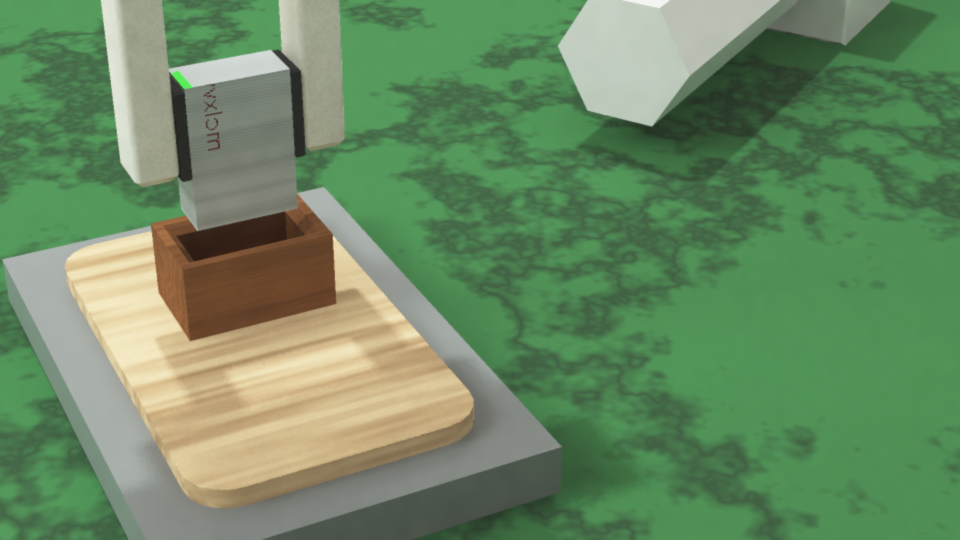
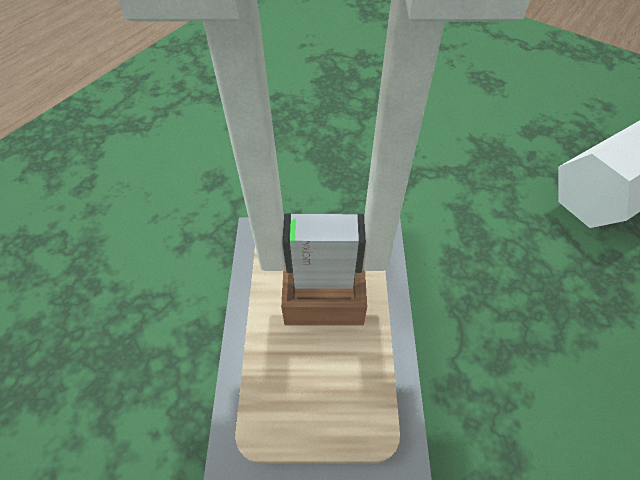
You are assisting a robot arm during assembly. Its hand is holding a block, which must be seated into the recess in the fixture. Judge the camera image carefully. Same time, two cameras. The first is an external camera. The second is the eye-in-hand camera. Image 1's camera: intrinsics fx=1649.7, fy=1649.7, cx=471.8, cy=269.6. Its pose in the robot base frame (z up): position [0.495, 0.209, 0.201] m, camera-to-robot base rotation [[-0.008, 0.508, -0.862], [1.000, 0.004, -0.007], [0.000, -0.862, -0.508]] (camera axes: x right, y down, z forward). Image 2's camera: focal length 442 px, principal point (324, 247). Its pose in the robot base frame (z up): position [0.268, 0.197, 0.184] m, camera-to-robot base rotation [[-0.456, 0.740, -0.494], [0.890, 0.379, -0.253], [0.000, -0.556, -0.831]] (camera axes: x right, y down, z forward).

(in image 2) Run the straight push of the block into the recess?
Yes. It's lined up and straight, so guide it straight in.
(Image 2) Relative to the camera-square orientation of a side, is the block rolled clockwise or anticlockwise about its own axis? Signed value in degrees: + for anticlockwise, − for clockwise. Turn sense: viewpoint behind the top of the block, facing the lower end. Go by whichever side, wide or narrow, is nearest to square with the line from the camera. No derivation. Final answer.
+0.3
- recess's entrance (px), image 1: (241, 228)
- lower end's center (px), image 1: (239, 208)
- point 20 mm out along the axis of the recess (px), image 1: (234, 142)
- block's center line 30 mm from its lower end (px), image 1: (229, 75)
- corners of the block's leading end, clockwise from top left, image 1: (181, 208), (279, 187), (297, 208), (197, 231)
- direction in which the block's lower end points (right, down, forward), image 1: [0.00, 0.86, 0.51]
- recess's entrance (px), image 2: (324, 281)
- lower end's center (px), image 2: (323, 276)
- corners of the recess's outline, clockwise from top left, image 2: (293, 267), (354, 267), (356, 297), (292, 297)
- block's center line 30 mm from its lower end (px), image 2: (324, 229)
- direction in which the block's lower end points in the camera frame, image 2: [0.00, 0.56, 0.83]
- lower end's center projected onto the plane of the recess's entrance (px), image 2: (323, 282)
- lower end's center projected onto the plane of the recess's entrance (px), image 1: (241, 229)
